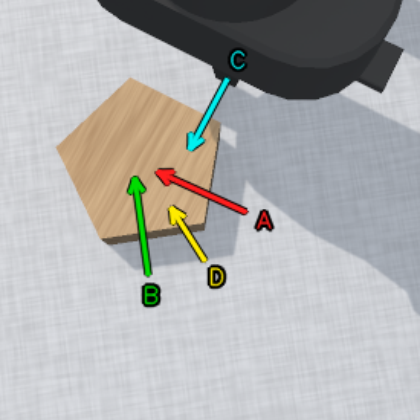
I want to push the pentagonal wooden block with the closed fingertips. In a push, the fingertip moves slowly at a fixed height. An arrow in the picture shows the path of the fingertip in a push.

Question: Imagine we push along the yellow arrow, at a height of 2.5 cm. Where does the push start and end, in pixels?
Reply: From (204, 259) to (171, 209)

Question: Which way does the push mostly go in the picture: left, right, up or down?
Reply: up

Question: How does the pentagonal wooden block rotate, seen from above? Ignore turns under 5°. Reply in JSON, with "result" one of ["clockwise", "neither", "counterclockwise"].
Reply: {"result": "neither"}
